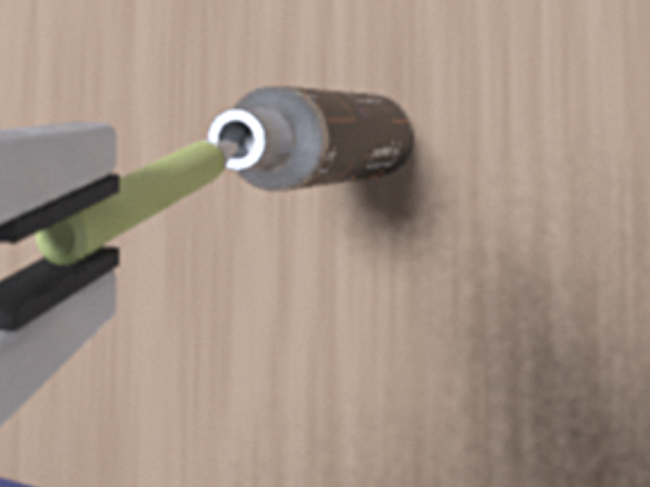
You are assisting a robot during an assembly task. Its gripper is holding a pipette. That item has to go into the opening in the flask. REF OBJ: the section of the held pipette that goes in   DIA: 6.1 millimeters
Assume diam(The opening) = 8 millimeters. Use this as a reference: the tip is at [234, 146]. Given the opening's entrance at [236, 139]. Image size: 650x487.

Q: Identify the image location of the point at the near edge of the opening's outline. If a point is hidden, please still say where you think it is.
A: [255, 138]
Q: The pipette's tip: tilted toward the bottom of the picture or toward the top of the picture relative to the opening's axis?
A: up
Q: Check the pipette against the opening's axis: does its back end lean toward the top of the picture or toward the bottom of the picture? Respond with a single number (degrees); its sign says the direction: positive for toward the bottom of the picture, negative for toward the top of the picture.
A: 7
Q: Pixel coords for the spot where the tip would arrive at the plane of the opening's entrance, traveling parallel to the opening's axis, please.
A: [301, 143]
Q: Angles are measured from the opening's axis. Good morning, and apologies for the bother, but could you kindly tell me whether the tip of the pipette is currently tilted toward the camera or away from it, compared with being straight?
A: Away
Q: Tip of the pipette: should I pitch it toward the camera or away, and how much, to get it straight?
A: Toward, 4°
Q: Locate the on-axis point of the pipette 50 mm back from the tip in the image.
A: [130, 200]
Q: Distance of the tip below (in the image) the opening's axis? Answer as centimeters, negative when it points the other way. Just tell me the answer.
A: 0.1
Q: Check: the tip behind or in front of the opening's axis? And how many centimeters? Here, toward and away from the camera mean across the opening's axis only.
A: in front, 1.3 cm
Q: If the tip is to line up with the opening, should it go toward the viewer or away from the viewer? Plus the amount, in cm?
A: away, 1.3 cm
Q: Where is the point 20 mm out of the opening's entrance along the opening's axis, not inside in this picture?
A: [198, 140]
